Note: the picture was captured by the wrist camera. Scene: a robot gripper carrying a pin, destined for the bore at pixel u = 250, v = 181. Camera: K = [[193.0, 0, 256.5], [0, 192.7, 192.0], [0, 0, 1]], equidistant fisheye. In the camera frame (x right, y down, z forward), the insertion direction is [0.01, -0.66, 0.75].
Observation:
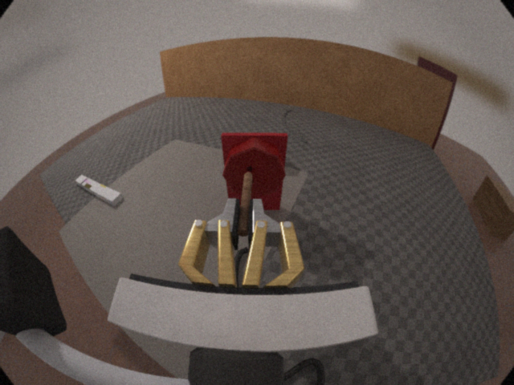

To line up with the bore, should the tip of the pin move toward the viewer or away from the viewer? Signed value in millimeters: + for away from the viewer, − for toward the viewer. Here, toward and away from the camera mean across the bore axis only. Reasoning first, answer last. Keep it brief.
Tip at (248, 173), bore at (250, 181)
Gap along the axis ≈ 18.4 mm
Pushed straight in, it lands at (249, 161)
Its miss has a component of 19.6 px toward the viewer
Scale that way ≈ 0.83 px/mm
Offset = 19.6 / 0.83 = 23.6 mm
=> +23.6

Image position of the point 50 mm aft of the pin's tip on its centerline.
(244, 215)

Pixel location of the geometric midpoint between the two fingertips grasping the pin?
(245, 206)

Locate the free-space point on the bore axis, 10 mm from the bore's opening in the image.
(249, 188)

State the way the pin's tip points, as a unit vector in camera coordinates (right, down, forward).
[0.02, -0.63, 0.77]

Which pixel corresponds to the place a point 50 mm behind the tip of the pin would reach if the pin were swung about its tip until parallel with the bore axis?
(245, 217)
